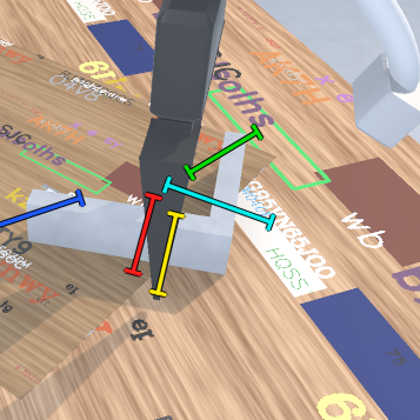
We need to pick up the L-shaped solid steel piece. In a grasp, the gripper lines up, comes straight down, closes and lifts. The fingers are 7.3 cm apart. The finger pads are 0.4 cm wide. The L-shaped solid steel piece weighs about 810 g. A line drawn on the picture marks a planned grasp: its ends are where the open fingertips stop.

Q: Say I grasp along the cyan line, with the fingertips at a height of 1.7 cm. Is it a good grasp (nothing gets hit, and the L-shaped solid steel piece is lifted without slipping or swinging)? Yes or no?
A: No
